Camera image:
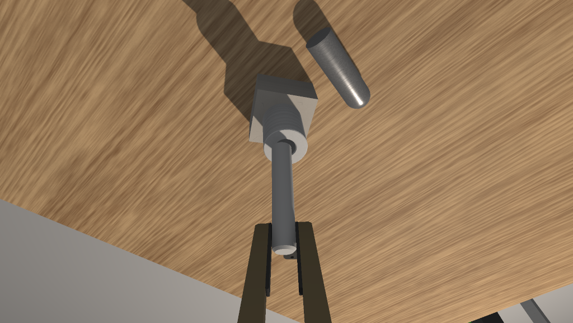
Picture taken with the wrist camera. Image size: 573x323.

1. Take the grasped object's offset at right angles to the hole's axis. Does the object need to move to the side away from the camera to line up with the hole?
Yes
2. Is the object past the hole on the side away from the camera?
No
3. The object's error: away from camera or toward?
Toward the camera.
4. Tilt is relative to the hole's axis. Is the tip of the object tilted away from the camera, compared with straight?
No
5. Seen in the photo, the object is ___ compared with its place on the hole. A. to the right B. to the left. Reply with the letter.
B
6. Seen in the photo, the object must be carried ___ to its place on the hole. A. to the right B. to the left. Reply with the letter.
A
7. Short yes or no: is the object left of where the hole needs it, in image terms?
Yes
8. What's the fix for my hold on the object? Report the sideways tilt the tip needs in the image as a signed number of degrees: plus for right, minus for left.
-4°
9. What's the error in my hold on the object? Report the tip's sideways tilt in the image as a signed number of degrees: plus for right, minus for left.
4°
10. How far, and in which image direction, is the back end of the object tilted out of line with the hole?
4° to the left
